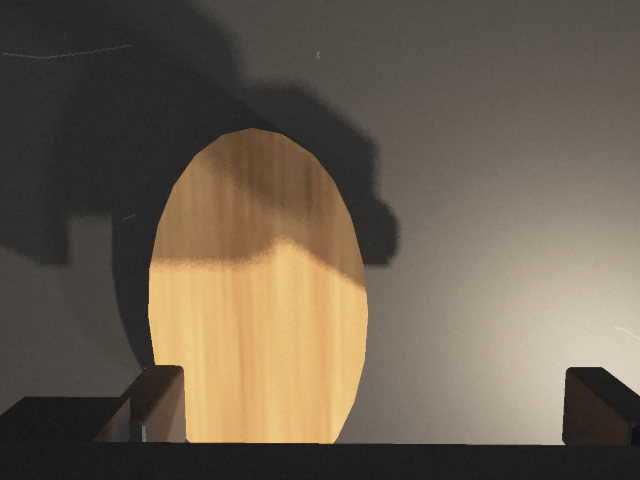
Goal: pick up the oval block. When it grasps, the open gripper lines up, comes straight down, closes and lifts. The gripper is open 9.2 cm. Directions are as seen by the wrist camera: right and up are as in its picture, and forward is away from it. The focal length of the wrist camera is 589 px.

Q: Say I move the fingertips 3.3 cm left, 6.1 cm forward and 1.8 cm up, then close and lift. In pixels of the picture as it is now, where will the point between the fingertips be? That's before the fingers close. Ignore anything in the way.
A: (263, 304)

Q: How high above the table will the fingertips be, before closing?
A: 1.1 cm

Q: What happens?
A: It's held firmly, and lifts cleanly.
